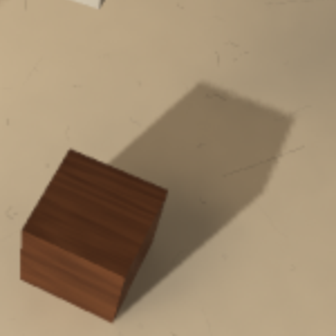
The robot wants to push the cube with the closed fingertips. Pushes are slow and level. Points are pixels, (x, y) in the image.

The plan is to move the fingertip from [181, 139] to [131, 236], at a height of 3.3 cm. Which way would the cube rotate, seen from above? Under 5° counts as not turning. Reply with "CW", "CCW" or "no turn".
CW
